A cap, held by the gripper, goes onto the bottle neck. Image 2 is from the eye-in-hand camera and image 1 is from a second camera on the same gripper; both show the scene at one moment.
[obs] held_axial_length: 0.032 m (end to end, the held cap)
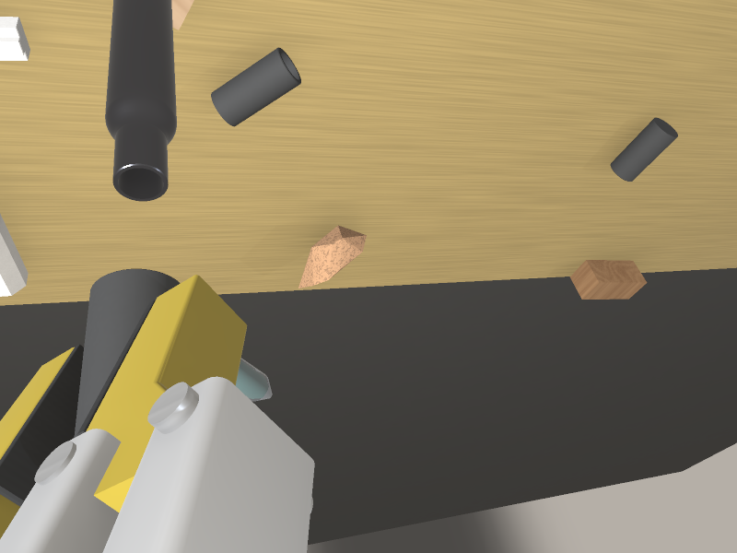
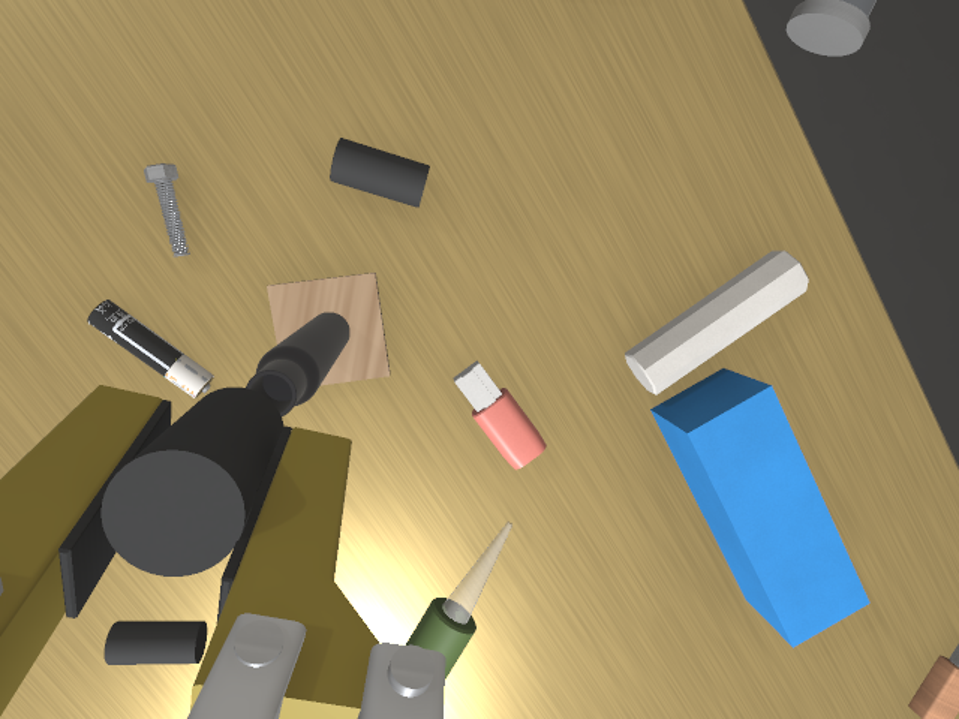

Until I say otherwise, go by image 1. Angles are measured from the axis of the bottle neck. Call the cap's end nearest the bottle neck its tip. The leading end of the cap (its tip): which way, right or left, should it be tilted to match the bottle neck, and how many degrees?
Left, 2°
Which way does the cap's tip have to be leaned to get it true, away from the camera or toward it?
Away
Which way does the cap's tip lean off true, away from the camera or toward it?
Toward
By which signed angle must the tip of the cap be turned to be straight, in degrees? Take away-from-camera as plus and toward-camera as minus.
+2°
